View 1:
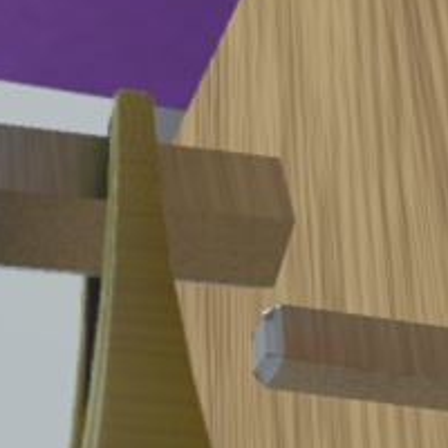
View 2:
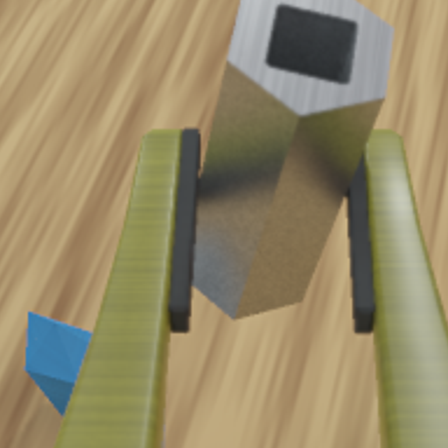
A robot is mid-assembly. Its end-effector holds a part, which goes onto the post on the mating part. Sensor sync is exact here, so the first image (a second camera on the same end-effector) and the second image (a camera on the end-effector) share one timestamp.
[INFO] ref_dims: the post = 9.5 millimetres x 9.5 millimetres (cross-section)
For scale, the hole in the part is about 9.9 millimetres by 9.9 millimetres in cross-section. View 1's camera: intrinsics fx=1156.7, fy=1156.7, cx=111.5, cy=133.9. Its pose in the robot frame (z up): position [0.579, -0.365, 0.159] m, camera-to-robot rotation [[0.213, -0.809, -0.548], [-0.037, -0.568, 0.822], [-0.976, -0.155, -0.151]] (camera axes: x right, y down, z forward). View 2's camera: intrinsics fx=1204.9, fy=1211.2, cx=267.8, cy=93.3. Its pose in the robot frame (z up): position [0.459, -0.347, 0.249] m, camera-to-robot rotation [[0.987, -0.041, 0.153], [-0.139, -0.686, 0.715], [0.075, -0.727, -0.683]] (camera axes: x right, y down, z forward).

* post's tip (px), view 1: [259, 344]
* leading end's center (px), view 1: [261, 224]
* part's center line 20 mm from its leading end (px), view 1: [130, 211]
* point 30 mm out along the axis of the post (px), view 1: [58, 317]
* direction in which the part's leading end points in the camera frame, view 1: [0.94, 0.12, 0.33]
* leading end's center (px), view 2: [245, 257]
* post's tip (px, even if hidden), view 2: [131, 317]
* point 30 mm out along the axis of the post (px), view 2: [130, 172]
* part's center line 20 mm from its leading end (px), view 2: [269, 182]
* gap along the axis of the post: 3.8 mm
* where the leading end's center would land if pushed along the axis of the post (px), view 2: [244, 273]
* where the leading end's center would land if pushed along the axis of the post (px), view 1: [286, 228]

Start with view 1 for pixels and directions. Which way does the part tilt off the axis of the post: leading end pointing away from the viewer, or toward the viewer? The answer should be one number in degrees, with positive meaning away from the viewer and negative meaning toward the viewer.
10.2

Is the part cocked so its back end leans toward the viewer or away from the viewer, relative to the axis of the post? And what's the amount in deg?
toward, 10.2 degrees

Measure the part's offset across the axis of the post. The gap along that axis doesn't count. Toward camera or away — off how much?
6.1 mm toward the camera.

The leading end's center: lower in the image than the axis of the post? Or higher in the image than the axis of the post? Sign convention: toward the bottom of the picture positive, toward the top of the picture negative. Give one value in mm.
-17.1

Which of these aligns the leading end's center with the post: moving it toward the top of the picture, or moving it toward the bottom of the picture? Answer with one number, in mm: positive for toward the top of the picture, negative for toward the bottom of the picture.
-17.1

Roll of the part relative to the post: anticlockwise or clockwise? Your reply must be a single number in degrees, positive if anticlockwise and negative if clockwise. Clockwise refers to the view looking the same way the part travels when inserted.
-1.3

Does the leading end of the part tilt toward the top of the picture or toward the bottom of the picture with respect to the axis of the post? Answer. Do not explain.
up

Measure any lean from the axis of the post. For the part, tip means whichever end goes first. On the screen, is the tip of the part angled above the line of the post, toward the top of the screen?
Yes

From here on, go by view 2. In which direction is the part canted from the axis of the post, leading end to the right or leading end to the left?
left

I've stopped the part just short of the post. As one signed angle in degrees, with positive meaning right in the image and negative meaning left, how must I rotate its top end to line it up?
-5.5°
